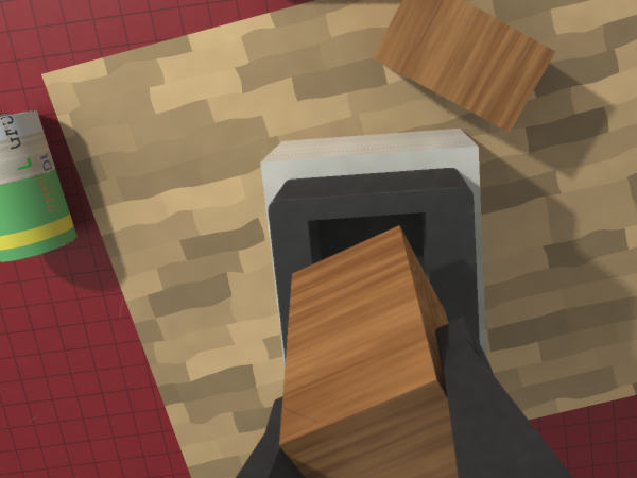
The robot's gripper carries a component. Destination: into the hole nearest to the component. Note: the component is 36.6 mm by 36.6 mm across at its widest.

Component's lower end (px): (370, 293)
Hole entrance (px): (371, 272)
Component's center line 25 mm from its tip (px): (377, 346)
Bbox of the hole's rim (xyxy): [307, 212, 432, 329]
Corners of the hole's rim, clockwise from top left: (307, 220), (425, 212), (432, 321), (318, 329)
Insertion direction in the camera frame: [-0.01, -0.21, 0.98]
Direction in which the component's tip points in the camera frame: [-0.09, -0.42, 0.90]
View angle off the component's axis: 37 deg
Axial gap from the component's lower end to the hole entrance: 14.6 mm
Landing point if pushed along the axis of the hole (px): (371, 275)
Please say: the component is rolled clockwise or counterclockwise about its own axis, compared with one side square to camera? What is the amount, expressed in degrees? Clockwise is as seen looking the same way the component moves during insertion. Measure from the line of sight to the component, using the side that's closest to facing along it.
19 deg counterclockwise
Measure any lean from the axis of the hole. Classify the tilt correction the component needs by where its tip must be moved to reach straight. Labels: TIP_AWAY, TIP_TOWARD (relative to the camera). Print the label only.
TIP_AWAY
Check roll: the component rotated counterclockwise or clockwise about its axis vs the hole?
Counterclockwise
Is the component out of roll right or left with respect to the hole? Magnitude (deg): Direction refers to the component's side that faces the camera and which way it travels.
21 deg left
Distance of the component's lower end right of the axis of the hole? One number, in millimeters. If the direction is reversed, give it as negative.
+0.1
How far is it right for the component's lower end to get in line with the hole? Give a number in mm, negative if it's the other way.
-0.1
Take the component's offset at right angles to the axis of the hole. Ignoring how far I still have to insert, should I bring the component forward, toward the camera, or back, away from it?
I should bring it forward.
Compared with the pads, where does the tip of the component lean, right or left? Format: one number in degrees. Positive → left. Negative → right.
-1
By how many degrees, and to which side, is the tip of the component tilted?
5° to the left
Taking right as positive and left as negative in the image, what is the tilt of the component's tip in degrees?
-5°
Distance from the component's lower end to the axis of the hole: 1.3 mm
